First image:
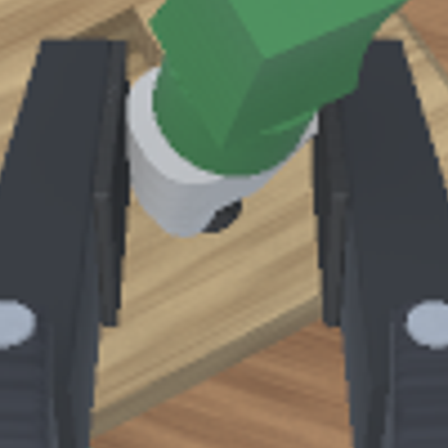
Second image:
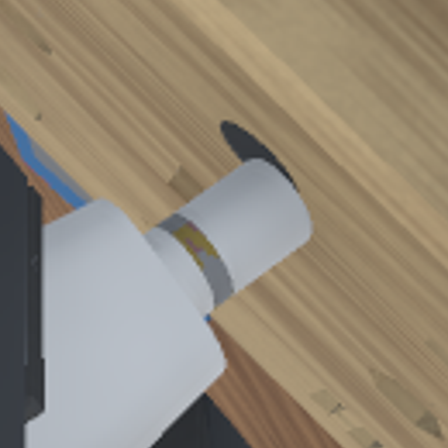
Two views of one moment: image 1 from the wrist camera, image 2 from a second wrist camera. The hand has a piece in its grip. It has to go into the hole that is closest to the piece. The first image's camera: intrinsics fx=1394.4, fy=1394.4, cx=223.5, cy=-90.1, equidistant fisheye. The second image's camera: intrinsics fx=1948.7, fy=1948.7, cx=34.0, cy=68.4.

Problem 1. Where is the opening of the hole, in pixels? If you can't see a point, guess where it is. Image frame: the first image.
(208, 201)

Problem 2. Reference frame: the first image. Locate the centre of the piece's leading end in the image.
(181, 207)

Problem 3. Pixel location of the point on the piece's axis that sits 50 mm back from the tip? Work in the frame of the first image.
(271, 14)

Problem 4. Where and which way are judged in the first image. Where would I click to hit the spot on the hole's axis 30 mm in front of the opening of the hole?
(205, 93)

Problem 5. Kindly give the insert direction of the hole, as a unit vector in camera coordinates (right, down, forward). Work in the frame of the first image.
[0.00, 0.56, 0.83]

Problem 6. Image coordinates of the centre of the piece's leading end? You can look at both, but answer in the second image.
(280, 198)

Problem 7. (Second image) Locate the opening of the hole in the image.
(258, 159)

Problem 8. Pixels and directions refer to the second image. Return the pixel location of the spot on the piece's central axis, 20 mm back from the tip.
(79, 343)

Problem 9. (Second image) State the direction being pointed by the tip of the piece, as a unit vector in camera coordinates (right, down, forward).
[0.80, -0.53, 0.29]

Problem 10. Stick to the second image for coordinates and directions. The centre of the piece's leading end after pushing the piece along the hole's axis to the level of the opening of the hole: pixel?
(287, 190)

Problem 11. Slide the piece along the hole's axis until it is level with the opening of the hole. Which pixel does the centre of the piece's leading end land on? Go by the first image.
(181, 210)

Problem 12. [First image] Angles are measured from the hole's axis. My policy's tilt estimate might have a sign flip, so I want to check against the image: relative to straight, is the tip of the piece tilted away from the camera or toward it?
The tip is tilted away from the camera.

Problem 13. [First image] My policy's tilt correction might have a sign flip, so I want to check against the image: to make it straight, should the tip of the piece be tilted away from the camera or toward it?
The tip should be tilted toward the camera.

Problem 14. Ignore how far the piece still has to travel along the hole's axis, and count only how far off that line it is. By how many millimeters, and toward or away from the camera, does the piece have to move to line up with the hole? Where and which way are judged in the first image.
1.0 mm away from the camera.

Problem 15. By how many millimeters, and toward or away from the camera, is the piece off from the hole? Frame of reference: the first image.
1.0 mm toward the camera.

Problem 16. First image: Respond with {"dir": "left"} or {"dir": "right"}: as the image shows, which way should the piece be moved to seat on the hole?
{"dir": "right"}

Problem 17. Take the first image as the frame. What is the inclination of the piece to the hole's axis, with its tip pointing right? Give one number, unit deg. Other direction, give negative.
-10.8

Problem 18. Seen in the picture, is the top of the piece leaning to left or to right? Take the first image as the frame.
right
